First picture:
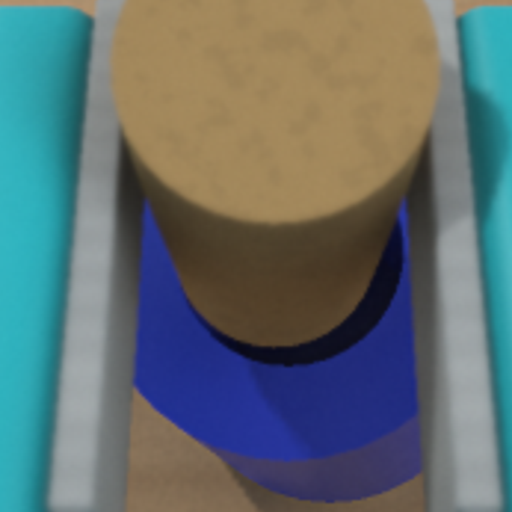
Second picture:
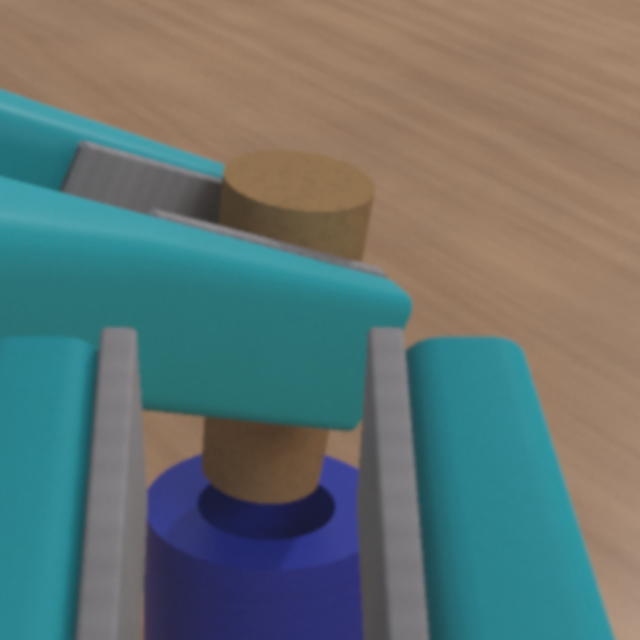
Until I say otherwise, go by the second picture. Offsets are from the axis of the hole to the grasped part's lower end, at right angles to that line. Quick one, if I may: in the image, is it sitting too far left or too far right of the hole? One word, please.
left

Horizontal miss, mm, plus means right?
-0.7 mm

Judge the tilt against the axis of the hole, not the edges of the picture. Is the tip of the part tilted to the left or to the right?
The tip is tilted to the left.

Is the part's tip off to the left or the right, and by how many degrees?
The left, 5.1°

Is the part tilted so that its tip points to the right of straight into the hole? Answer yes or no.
no

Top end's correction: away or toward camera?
away

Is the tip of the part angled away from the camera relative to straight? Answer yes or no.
yes
